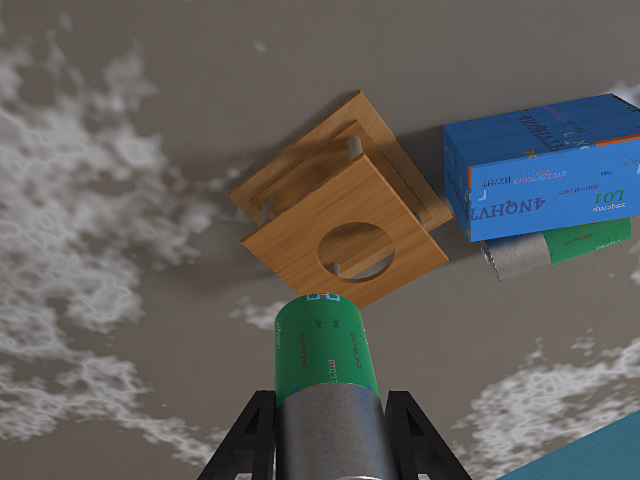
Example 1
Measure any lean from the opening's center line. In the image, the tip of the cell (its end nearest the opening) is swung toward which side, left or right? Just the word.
left
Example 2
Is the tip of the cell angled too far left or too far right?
Too far left
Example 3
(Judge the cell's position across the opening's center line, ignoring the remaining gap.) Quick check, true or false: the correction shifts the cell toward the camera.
False
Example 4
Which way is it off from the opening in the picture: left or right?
Left
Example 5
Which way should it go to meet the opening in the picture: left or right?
Right
